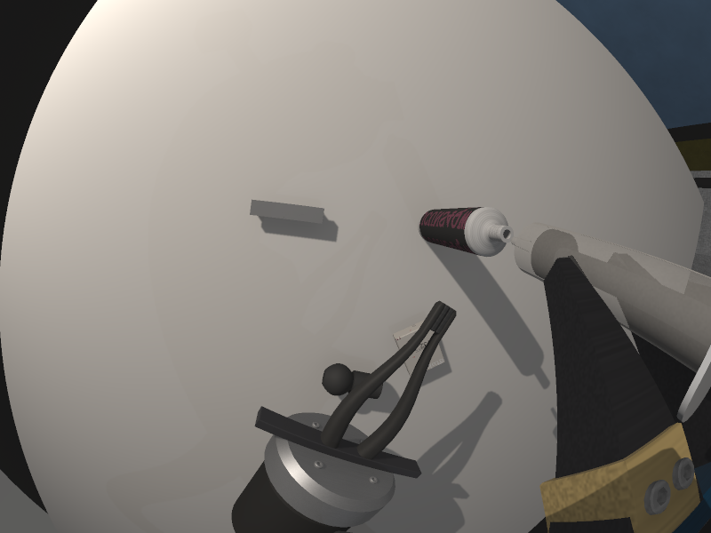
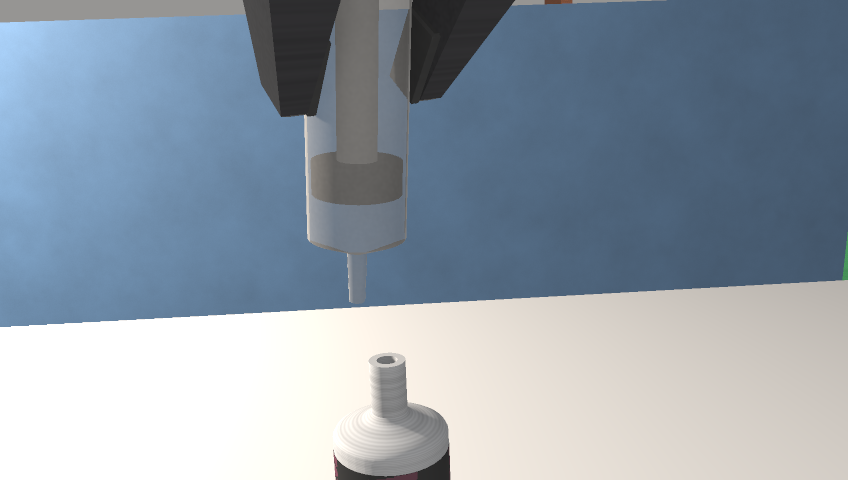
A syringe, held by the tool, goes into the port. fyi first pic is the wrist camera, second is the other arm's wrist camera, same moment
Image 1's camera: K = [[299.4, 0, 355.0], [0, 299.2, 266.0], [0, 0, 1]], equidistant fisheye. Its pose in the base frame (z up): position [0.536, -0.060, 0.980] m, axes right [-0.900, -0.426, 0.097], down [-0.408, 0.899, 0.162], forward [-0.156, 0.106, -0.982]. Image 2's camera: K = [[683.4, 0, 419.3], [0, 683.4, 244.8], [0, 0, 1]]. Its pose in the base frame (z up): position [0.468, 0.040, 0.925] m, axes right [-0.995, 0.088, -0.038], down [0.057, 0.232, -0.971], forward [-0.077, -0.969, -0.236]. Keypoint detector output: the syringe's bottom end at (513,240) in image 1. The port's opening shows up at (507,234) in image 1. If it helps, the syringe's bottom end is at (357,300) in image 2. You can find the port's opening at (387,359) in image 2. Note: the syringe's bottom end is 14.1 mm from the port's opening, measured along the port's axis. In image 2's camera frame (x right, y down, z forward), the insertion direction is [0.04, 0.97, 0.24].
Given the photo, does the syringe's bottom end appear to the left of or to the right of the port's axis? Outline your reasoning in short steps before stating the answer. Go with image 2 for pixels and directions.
Tip at (357,300), port at (387,359)
Gap along the axis ≈ 14.1 mm
Pushed straight in, it lands at (361,370)
Its miss has a component of 26.0 px left
Scale that way ≈ 5.12 px/mm
Offset = 26.0 / 5.12 = 5.1 mm
Final answer: left
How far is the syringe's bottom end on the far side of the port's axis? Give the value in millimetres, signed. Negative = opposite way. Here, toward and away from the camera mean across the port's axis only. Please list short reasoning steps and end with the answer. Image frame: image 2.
Image 2: tip at (357,300), port at (387,359)
Image 1: tip at (513,240), port at (507,234)
Let g be the gap along the axis, d the offset away from image 2's camera, and s the offset to the right in image 2
s ≈ -5.1 mm
In image 2 it looks 11.3 mm out along the axis: 0.92 g + 0.39 d + 0.01 s = 11.3
In image 1 it looks 2.1 mm across the axis (down is positive): -0.93 d + 0.36 s = 2.1
Solving: g = 14.1 mm, d = -4.2 mm
Final answer: -4.2
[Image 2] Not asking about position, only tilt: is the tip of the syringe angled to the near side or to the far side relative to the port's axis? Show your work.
Tip at (357,300)
30 mm back along its center line: (357,141)
If it were straight, that would be at (347,139)
The difference has a component of 1.4 px to the near side
At about 0.48 px/mm, that's 1.4 / 0.48 = 2.9 mm
Its back end leans asin(2.9 / 30) = 6° that way, so its tip points to the far side
Final answer: far side
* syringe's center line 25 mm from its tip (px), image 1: (557,257)
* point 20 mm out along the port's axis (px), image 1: (536,238)
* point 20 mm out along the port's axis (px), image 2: (381,263)
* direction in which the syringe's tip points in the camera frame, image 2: [-0.03, 0.95, 0.32]
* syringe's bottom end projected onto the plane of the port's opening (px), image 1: (494,237)
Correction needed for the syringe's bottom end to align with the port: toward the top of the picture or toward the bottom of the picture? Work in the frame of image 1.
up
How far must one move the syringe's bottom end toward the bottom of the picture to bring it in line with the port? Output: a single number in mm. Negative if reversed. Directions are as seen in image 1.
-2.2
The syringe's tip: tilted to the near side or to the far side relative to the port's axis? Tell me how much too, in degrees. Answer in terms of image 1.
1 deg to the near side
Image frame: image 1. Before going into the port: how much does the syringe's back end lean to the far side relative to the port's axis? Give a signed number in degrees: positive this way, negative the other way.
+1
